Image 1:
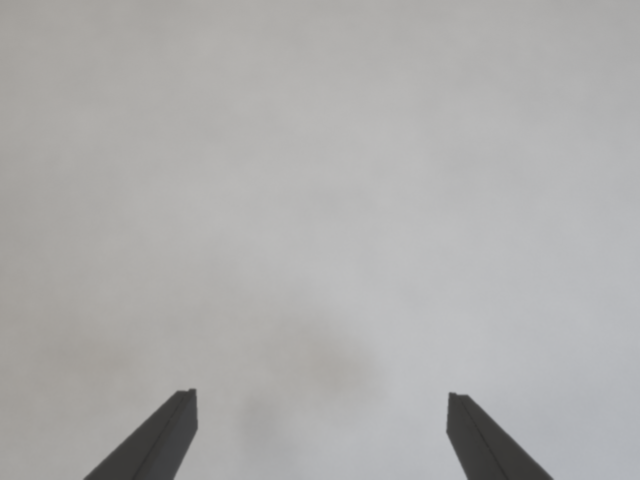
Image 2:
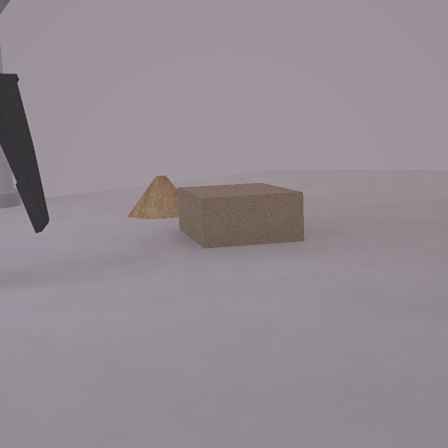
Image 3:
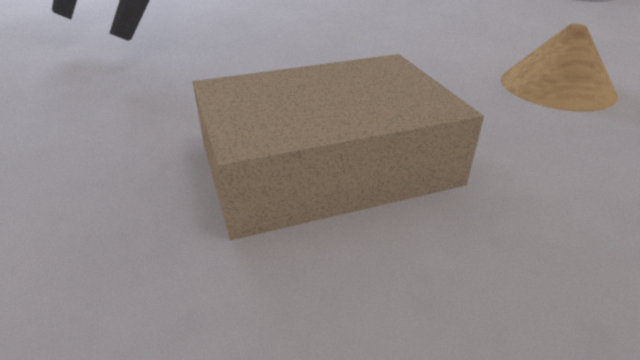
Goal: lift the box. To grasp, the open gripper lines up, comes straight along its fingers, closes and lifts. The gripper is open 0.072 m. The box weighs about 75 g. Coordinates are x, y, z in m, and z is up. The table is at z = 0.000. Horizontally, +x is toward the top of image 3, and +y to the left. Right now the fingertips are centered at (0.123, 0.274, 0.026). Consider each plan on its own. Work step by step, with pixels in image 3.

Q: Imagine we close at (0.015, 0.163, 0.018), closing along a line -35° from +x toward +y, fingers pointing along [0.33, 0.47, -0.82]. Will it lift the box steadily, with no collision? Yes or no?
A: Open fingertips: (164, 138) and (266, 85)
Their height above the table: 0.018 m
Way in: clear.
The fingers overlap it by 0.027 m from their tips.
They meet a corner or a slope.
That's too steep for friction to hold.
Answer: No

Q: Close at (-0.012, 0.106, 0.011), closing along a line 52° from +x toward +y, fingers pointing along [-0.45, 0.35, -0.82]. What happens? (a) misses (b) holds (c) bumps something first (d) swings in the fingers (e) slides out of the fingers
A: Open fingertips: (278, 125) and (401, 176)
Their height above the table: 0.011 m
Way in: a finger hits the box at (436, 105).
Answer: c

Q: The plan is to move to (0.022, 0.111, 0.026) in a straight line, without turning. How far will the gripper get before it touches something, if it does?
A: Path of the gripper's tip: (88, 26) to (322, 88)
Height above the table: 0.026 m to 0.026 m
After 0.134 m, a finger hits the box at (285, 78).
Answer: About 0.134 m
